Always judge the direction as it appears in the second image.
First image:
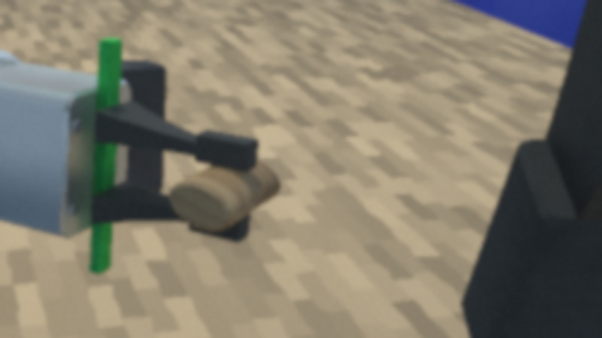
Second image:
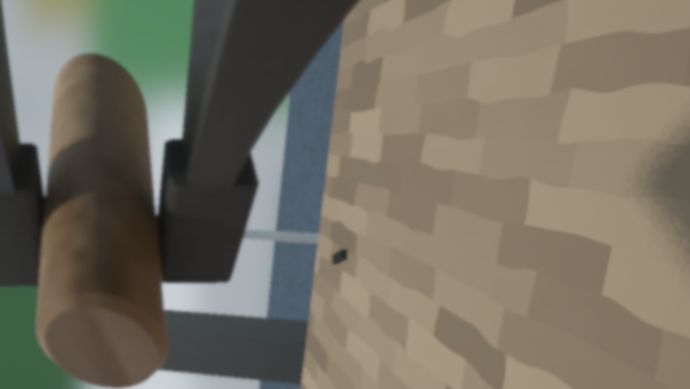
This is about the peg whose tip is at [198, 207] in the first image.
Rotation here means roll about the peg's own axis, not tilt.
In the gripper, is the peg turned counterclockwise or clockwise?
Counterclockwise

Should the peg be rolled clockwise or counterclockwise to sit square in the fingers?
Clockwise
